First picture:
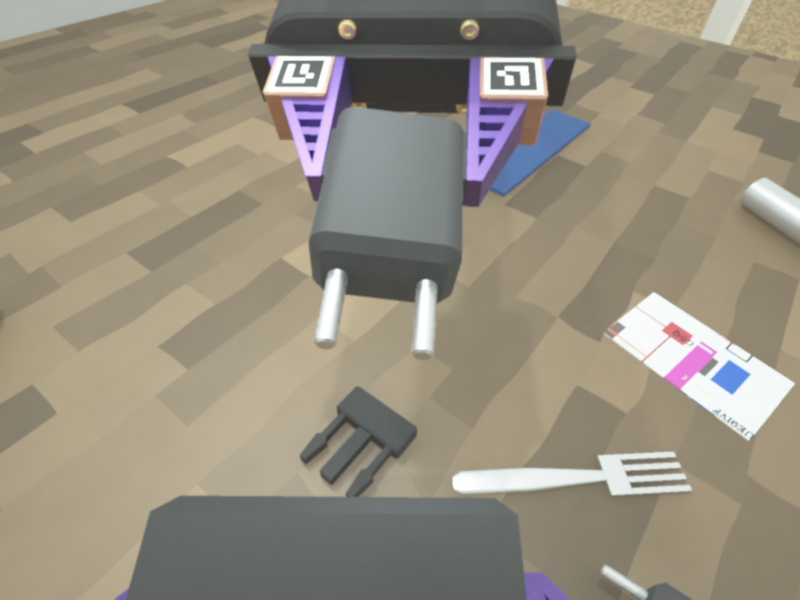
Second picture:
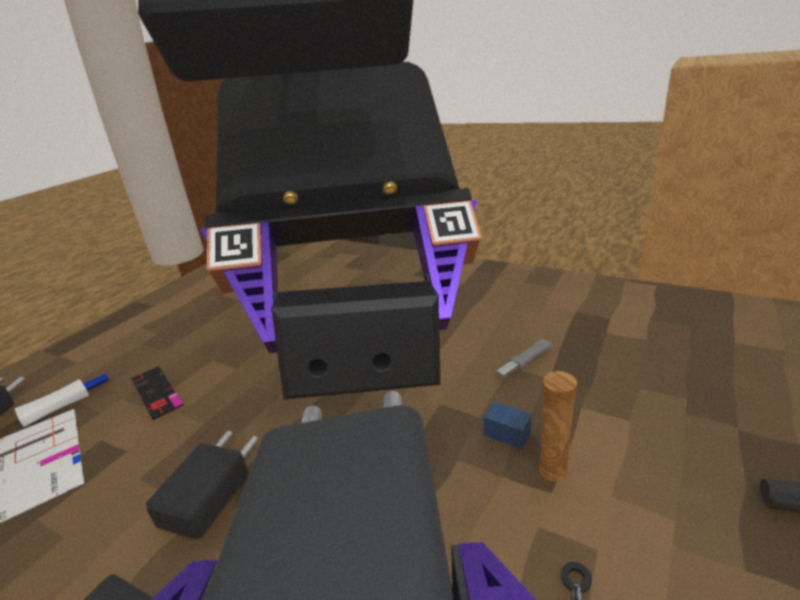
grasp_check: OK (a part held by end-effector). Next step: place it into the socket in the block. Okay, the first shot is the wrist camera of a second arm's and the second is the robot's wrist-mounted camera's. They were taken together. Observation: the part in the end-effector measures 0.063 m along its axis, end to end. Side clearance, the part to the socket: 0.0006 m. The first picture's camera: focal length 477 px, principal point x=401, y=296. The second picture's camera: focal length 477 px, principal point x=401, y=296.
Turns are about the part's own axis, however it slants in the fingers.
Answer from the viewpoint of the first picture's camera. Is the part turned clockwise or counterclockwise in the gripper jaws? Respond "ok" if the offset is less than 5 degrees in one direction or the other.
Clockwise
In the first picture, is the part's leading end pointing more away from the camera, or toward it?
Toward
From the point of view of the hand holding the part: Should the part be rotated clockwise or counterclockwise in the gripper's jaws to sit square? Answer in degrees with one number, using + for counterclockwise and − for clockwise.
-8
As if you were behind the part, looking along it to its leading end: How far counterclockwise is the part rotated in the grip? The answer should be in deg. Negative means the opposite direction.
8
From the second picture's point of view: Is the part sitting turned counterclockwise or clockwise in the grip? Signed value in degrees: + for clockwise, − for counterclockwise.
-8
